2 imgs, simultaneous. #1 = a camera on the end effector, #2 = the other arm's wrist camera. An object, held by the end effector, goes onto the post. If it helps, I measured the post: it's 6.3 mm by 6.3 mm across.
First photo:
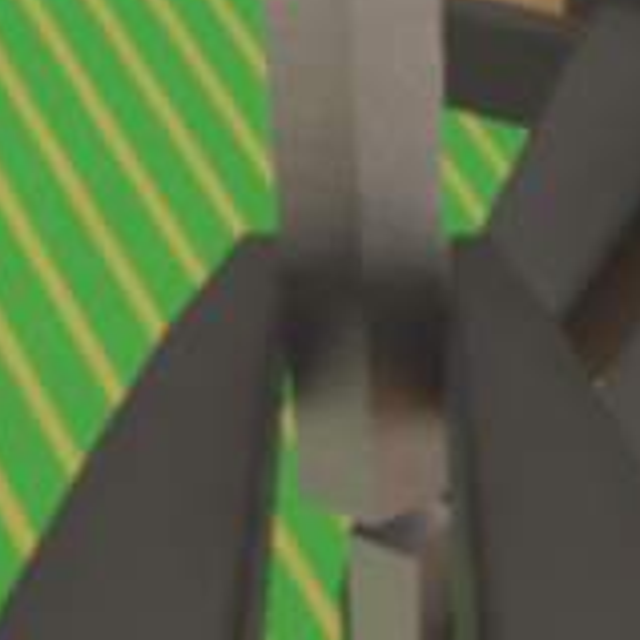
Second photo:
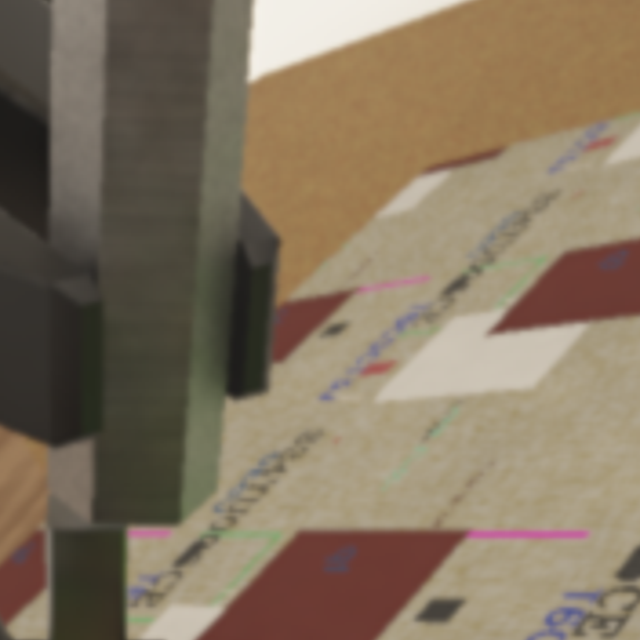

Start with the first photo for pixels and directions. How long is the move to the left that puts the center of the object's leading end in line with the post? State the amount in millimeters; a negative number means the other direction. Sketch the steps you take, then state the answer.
Leading end at (371, 470), post at (400, 520)
Gap along the axis ≈ 2.3 mm
Pushed straight on, it lands at (372, 491)
Its miss has a component of 28.2 px to the left
Scale that way ≈ 12.87 px/mm
Offset = 28.2 / 12.87 = 2.2 mm
=> -2.2
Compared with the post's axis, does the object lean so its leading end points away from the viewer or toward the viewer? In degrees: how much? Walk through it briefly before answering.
Leading end at (371, 470)
30 mm back along its center line: (356, 137)
If it were straight, that would be at (364, 141)
The difference has a component of 4.2 px away from the viewer
At about 7.69 px/mm, that's 4.2 / 7.69 = 0.5 mm
Its tail end leans asin(0.5 / 30) = 1° that way, so its leading end points toward the viewer
=> toward, 1°
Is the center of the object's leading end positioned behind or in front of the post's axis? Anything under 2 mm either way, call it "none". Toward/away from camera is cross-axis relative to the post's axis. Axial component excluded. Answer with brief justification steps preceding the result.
The first photo: leading end at (371, 470), post at (400, 520)
The second photo: leading end at (132, 493), post at (87, 510)
Let g be the gap along the axis, d the offset away from the first photo's camera, and s the offset to the right in the first photo
s ≈ -2.2 mm
In the first photo it looks 3.8 mm out along the axis: 0.71 g + 0.7 d + 0.01 s = 3.8
In the second photo it looks 1.3 mm out along the axis: 0.89 g - 0.4 d - 0.22 s = 1.3
Solving: g = 2.3 mm, d = 3.1 mm
=> behind
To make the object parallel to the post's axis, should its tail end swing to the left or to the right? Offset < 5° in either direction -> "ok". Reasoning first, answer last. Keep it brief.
Leading end at (371, 470)
30 mm back along its center line: (356, 137)
If it were straight, that would be at (364, 141)
The difference has a component of 7.7 px to the left
At about 14.72 px/mm, that's 7.7 / 14.72 = 0.5 mm
Its tail end leans asin(0.5 / 30) = 1° that way, so its leading end points to the right
=> ok
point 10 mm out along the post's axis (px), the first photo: (400, 421)
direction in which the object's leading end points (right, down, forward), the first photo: [0.04, 0.85, 0.53]
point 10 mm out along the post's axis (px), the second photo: (87, 391)
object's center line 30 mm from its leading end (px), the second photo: (150, 87)
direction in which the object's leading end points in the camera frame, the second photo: [-0.02, 0.86, 0.50]
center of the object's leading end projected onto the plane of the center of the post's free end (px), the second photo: (132, 520)
